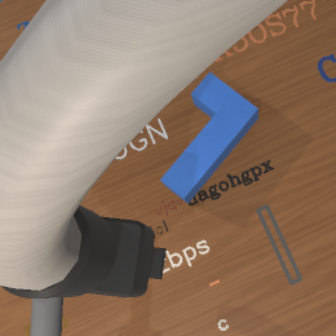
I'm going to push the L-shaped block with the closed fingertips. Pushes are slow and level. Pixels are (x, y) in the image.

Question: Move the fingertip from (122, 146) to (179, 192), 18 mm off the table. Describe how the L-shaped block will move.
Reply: It slides, and turns counterclockwise by about 25° (seen from above).
